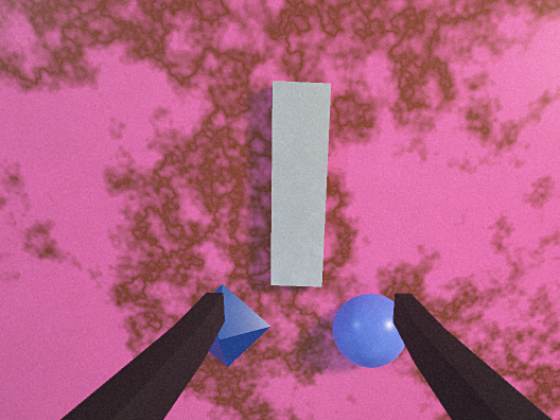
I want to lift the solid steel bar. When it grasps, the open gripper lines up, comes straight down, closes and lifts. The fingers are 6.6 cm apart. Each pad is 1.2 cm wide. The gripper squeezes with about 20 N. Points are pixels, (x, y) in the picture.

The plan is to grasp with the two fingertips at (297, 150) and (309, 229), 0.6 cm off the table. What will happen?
A finger hits the solid steel bar on the way in.
